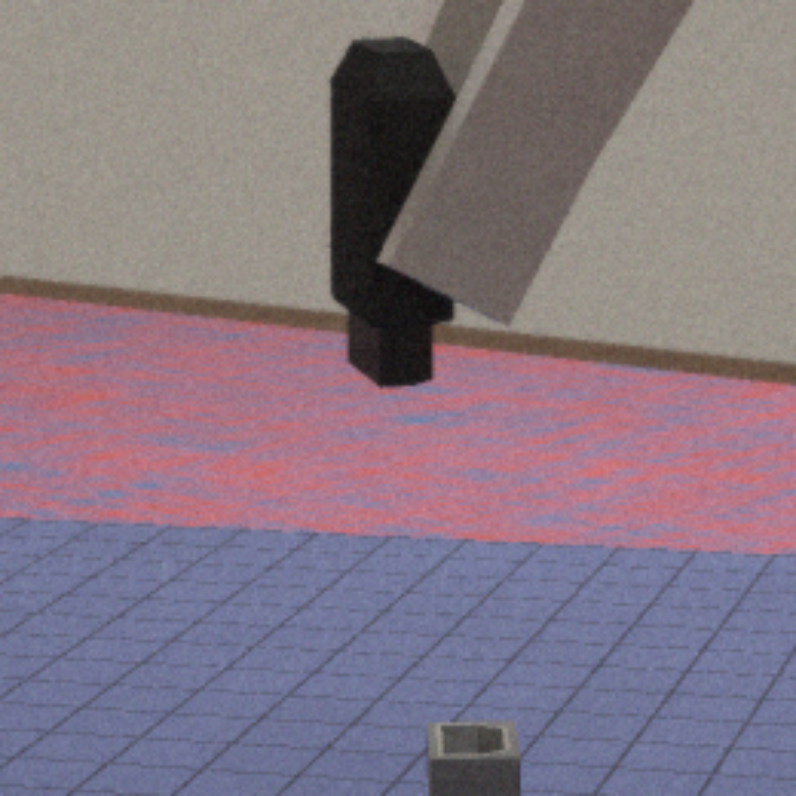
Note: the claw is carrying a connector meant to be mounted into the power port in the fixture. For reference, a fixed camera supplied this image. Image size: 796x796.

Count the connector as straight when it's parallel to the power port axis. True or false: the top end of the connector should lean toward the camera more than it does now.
False
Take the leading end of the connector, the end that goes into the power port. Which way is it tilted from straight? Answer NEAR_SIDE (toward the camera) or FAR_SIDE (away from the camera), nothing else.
FAR_SIDE
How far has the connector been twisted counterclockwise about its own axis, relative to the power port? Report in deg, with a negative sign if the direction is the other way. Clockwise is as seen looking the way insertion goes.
+16.7
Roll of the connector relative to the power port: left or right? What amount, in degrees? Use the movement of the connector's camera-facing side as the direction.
right, 16.7°
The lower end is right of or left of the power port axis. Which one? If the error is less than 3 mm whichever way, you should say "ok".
left
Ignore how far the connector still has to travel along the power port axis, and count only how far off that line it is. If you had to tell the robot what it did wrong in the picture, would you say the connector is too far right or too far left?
I'd say it's too far left.
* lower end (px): [392, 373]
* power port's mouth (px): [473, 739]
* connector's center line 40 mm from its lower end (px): [392, 94]
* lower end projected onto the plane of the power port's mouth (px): [396, 739]
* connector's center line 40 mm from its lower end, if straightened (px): [389, 92]
